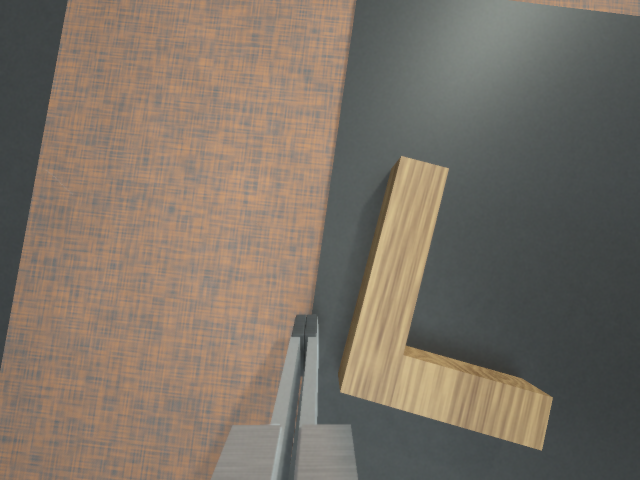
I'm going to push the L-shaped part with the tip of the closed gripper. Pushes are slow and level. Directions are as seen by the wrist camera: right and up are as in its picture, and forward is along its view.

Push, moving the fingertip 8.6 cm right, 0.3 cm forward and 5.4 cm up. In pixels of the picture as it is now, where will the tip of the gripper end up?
[443, 245]

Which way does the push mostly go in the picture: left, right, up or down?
right

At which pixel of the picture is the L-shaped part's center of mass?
[416, 318]

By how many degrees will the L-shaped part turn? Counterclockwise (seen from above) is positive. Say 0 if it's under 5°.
-24

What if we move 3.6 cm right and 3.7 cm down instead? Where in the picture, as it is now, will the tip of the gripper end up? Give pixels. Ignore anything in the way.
[365, 392]
